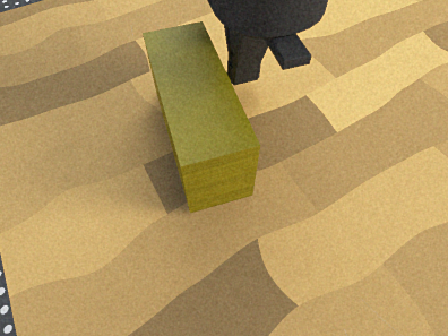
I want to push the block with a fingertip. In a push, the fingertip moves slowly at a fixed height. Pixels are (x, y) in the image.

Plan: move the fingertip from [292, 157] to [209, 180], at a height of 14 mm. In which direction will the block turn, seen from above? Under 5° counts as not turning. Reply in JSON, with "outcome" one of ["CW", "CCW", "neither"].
{"outcome": "CW"}
